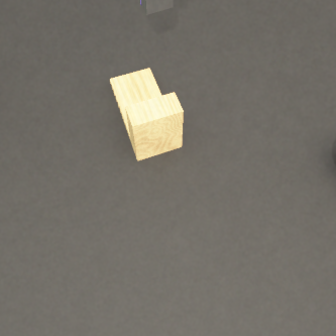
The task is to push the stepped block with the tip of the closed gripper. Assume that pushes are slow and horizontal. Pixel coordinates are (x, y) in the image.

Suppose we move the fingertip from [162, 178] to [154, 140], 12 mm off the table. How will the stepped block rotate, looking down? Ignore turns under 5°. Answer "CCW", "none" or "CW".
none

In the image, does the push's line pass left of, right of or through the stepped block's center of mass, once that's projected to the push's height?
Through it

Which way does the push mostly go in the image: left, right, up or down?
up
